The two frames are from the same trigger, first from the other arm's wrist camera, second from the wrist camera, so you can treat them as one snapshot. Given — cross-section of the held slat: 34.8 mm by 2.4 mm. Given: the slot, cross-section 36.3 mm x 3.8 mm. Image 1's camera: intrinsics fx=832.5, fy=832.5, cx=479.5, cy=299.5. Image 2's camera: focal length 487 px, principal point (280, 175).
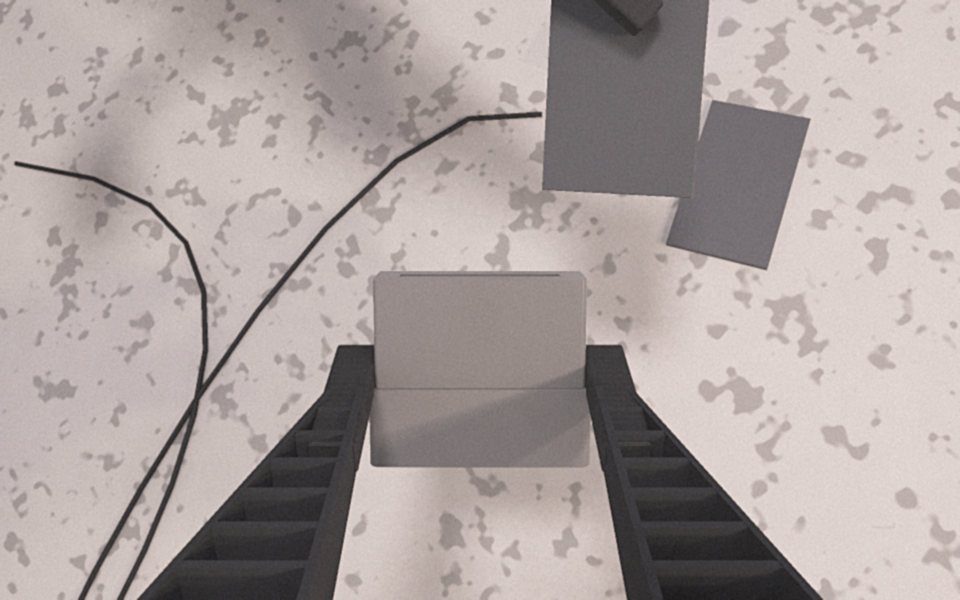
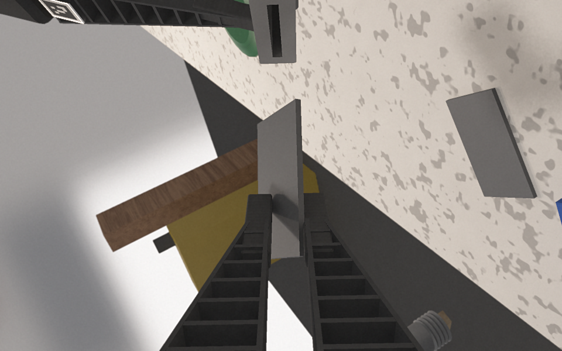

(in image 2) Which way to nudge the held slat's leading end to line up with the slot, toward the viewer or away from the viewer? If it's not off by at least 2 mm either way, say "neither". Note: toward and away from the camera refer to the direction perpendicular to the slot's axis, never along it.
toward
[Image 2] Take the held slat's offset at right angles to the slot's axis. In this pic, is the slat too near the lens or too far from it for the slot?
Too far
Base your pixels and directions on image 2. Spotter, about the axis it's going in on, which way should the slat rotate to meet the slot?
Counterclockwise
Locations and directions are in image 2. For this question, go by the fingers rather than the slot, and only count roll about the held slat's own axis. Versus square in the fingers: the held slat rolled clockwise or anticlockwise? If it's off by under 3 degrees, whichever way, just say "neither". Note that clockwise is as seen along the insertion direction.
clockwise
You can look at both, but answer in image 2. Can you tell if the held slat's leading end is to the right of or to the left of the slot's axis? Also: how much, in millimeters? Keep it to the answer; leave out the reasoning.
right, 0.4 mm
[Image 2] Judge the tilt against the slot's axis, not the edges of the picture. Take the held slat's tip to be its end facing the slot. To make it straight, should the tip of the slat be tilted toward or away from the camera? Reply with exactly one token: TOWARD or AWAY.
AWAY
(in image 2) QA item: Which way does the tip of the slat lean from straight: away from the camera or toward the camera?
The tip leans 2° toward the camera.
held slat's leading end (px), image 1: (615, 193)
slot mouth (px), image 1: (479, 275)
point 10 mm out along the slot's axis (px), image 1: (479, 231)
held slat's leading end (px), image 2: (277, 112)
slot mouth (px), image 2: (275, 33)
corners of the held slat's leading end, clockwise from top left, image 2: (257, 123), (295, 98), (300, 99), (262, 124)
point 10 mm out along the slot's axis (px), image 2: (275, 59)
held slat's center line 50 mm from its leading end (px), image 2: (279, 235)
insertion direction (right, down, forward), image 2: [-0.02, -0.97, 0.23]
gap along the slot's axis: 18.5 mm
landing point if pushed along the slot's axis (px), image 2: (276, 70)
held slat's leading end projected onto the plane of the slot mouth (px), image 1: (612, 275)
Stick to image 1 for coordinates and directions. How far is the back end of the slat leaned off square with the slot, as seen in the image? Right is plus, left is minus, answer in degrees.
2°
